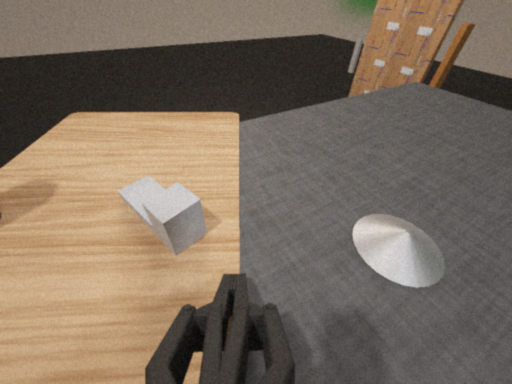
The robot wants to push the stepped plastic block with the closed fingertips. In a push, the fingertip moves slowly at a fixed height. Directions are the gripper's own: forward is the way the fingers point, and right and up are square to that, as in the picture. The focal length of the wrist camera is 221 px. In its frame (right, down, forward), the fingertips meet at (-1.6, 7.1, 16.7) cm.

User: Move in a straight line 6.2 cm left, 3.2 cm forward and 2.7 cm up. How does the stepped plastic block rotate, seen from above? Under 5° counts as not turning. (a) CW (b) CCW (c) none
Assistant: a

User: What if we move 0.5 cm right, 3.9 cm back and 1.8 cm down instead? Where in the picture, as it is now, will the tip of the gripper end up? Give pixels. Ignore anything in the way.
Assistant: (239, 347)
